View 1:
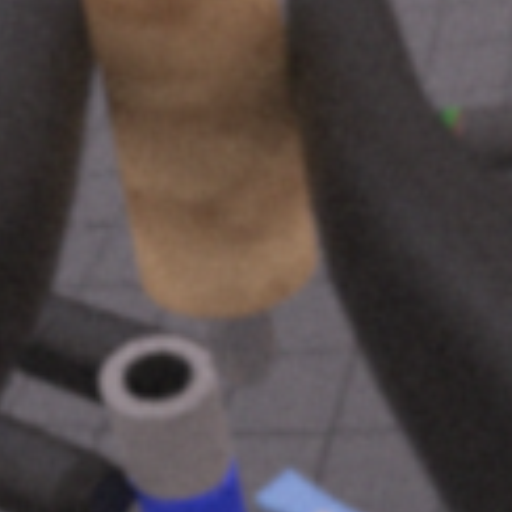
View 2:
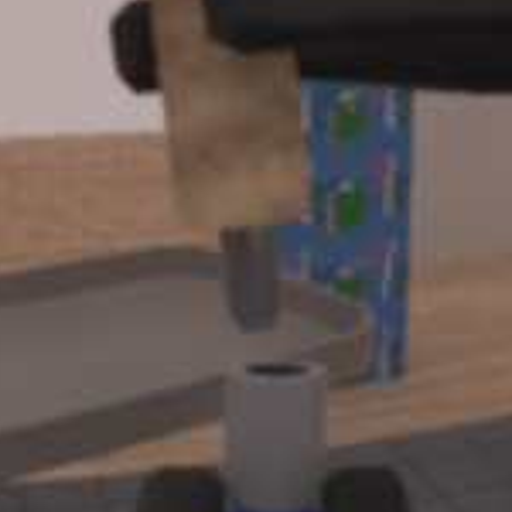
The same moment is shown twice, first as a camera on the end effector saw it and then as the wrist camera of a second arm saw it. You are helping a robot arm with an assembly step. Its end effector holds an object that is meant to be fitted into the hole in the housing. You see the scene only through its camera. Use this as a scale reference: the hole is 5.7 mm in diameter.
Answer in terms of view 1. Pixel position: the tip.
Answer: (248, 374)
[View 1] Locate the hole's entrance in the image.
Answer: (157, 376)
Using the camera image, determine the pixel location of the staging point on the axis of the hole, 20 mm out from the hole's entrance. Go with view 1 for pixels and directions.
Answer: (113, 195)
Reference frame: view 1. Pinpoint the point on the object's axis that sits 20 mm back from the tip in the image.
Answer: (209, 158)
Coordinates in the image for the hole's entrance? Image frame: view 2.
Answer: (276, 369)
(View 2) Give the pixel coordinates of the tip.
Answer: (257, 327)
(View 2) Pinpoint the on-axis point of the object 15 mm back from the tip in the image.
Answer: (238, 167)
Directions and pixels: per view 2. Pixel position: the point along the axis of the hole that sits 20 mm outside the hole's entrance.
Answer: (280, 136)
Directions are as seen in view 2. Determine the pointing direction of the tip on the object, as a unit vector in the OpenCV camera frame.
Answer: [0.11, 0.99, -0.01]
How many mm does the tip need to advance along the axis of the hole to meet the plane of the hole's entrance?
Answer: 2.3 mm
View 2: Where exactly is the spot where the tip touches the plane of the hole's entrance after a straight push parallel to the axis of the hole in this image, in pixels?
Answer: (257, 352)
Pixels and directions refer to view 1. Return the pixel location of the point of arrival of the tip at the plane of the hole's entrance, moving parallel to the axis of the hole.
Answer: (252, 392)
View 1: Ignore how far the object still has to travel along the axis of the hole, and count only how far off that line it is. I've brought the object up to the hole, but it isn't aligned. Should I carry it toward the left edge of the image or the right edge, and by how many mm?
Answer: The left edge, 6.6 mm
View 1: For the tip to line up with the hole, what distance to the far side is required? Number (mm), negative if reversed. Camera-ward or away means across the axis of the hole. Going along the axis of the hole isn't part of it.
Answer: 3.6
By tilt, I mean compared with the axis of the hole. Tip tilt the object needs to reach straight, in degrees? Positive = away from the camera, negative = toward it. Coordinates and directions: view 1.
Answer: +9°
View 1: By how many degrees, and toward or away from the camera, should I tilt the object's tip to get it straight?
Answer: 9 degrees, away from the camera.
